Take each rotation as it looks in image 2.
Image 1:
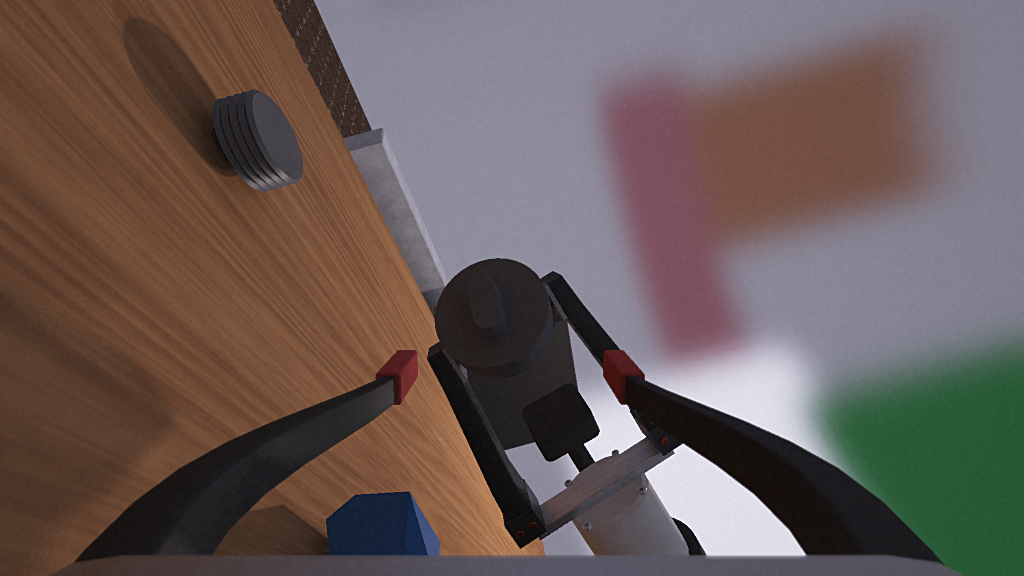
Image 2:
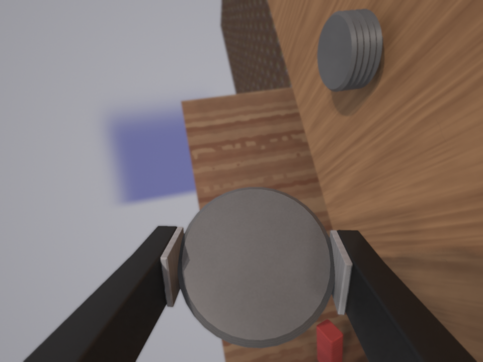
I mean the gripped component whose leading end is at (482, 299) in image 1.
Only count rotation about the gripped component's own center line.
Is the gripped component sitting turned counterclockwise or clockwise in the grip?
Counterclockwise
